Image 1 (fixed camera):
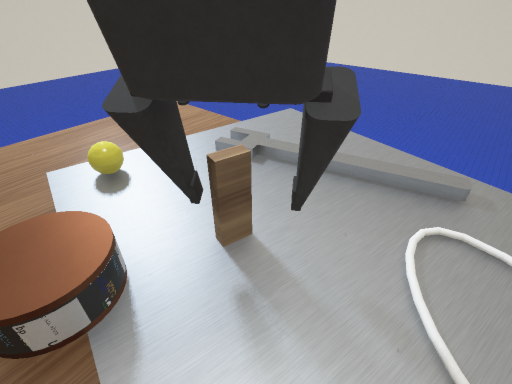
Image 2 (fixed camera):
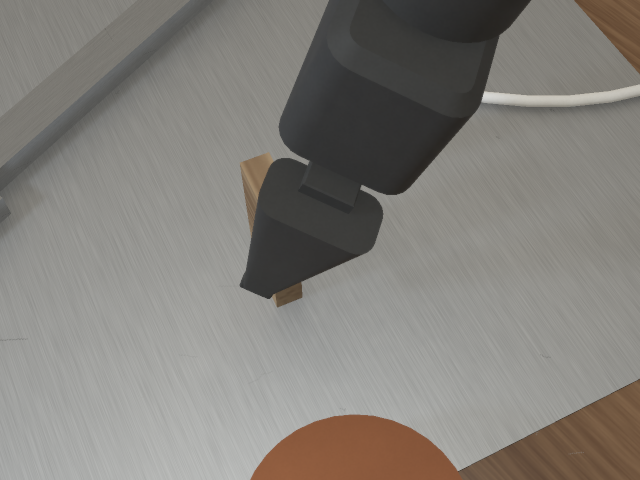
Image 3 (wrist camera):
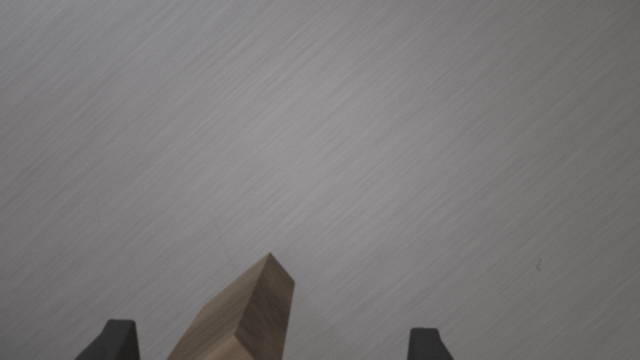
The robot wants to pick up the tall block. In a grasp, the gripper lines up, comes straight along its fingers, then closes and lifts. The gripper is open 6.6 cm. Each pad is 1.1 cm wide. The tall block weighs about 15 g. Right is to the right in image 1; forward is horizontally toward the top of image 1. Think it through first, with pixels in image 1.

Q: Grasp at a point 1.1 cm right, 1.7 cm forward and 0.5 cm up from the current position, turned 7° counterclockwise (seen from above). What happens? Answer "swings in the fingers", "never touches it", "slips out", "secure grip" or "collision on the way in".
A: Open fingertips: [218, 181] and [304, 180]
Their height above the table: 4.4 cm
Way in: a finger hits the tall block at [207, 156].
Answer: collision on the way in
